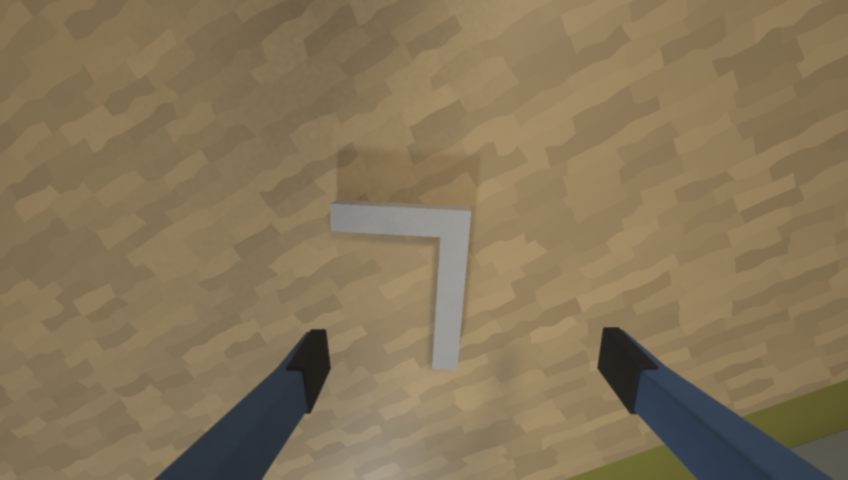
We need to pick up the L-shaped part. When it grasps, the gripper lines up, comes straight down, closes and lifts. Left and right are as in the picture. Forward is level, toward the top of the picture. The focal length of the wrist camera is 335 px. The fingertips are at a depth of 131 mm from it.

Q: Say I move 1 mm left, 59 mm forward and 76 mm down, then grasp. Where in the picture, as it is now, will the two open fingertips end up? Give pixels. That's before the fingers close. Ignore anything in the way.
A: [359, 178] and [547, 174]

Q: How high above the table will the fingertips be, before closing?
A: 8 mm

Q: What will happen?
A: The fingers miss it, and close on air.

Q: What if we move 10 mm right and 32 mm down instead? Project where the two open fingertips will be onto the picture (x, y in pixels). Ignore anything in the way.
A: [368, 310] and [587, 308]

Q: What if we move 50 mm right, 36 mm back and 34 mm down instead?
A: [449, 372] and [655, 371]

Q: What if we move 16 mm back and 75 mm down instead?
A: [367, 299] and [537, 297]

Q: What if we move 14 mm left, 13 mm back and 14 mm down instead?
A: [310, 354] and [548, 353]
